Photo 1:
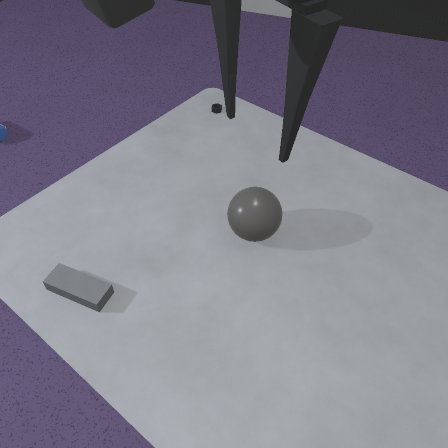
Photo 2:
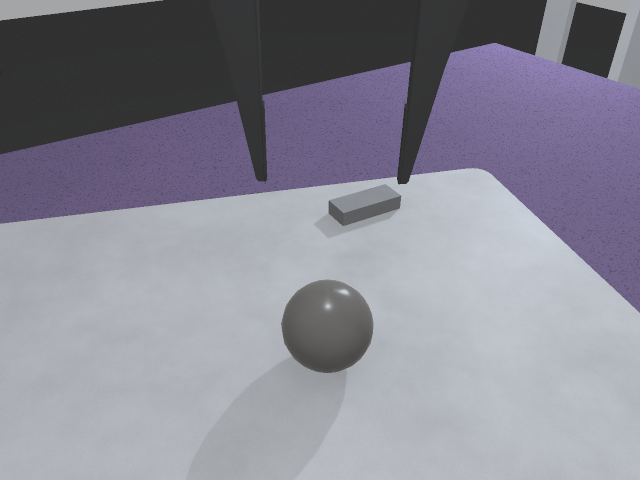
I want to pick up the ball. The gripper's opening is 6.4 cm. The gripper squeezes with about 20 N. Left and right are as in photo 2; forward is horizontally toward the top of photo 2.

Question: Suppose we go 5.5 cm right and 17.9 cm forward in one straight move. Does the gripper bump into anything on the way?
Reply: No.
